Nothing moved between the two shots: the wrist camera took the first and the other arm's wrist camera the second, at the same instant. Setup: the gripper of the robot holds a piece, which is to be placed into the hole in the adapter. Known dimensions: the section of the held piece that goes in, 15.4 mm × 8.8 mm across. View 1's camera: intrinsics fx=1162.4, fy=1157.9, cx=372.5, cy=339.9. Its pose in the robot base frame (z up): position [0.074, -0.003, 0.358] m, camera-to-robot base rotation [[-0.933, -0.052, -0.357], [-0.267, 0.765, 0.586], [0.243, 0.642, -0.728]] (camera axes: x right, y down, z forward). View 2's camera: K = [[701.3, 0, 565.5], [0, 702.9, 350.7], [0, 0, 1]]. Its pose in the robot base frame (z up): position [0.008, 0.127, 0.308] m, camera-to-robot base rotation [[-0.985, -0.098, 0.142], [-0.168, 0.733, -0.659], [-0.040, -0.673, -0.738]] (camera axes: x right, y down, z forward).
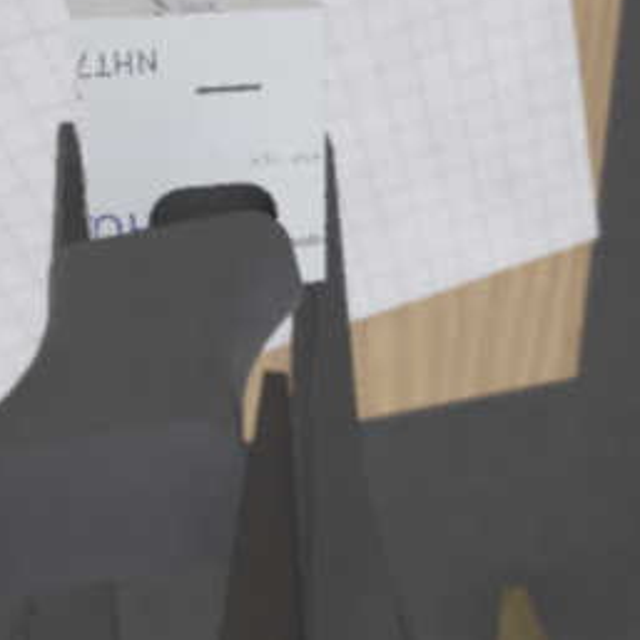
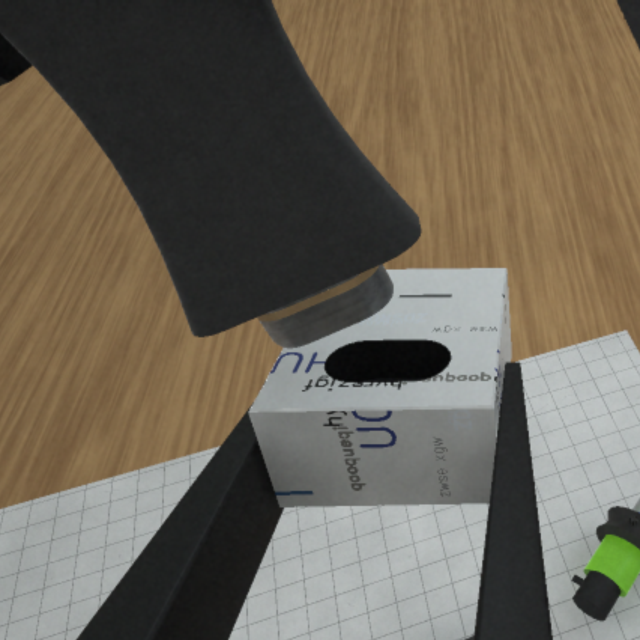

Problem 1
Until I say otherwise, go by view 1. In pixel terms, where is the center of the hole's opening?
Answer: x=214, y=220
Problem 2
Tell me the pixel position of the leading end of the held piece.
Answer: x=184, y=258
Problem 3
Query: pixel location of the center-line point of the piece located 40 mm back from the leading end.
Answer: x=107, y=456
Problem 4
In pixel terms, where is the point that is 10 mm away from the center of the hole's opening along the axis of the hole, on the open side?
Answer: x=230, y=252
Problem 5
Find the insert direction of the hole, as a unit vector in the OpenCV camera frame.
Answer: [-0.30, -0.45, 0.84]
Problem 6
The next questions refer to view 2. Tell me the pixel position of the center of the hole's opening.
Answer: x=388, y=360
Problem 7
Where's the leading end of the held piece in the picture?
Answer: x=336, y=315
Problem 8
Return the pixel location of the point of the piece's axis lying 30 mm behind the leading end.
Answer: x=180, y=64
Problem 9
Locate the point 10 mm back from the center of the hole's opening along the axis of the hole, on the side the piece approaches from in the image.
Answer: x=376, y=291
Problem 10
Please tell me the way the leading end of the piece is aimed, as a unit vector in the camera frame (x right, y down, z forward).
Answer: [0.32, 0.77, 0.56]
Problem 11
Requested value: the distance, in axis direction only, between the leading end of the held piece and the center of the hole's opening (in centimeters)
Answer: 0.75 cm
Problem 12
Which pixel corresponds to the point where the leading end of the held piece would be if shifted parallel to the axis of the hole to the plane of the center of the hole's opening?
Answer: x=347, y=366
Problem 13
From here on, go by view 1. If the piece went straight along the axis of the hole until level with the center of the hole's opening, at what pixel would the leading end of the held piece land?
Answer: x=174, y=234
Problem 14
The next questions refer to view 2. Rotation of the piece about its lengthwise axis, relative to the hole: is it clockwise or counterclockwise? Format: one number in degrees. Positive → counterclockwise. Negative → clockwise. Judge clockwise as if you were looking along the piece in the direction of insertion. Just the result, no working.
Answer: +13
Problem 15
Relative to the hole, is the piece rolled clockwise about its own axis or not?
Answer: No
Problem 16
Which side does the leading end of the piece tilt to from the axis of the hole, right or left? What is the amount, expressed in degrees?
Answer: Right, 18°
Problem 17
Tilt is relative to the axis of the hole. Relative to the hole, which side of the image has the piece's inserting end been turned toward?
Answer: Right
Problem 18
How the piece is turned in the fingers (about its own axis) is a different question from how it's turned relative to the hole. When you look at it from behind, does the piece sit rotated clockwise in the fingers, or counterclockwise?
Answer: counterclockwise
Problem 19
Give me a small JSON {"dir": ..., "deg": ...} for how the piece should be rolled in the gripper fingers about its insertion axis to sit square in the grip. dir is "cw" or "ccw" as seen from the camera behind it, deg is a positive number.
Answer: {"dir": "cw", "deg": 13}
